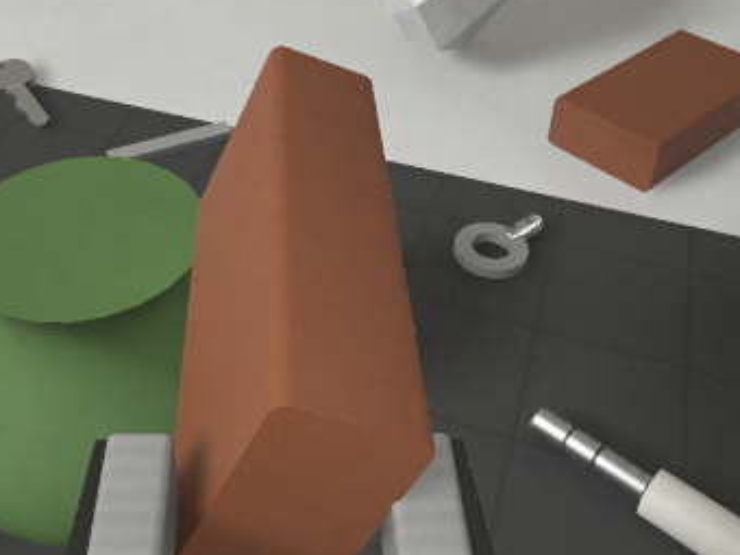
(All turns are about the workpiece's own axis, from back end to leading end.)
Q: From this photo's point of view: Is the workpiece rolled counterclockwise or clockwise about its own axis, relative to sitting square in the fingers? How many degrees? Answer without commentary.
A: clockwise, 23 degrees

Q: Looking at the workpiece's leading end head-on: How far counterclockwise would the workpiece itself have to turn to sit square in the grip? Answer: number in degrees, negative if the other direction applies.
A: -23
